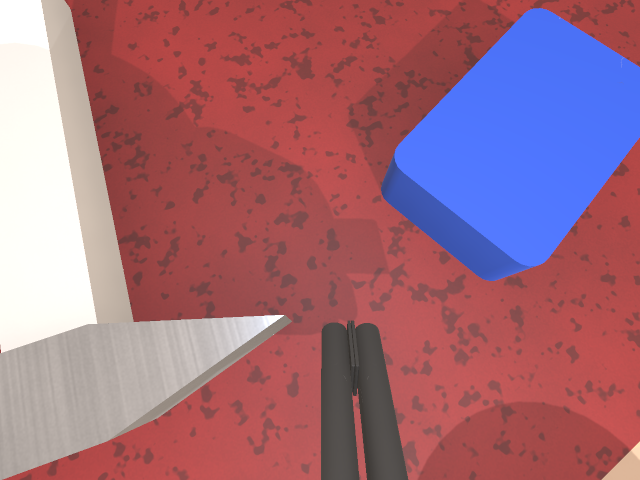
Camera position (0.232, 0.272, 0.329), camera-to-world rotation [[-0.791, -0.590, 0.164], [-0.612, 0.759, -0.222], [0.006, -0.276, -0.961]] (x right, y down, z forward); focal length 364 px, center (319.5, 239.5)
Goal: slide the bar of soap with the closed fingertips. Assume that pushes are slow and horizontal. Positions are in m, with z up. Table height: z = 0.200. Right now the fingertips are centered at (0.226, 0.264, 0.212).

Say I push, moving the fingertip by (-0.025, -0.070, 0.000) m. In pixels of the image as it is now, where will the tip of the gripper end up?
(528, 213)

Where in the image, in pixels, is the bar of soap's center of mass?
(515, 143)

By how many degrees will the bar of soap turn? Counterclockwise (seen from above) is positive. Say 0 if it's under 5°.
21

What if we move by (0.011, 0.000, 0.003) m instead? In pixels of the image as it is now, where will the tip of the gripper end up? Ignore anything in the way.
(322, 312)
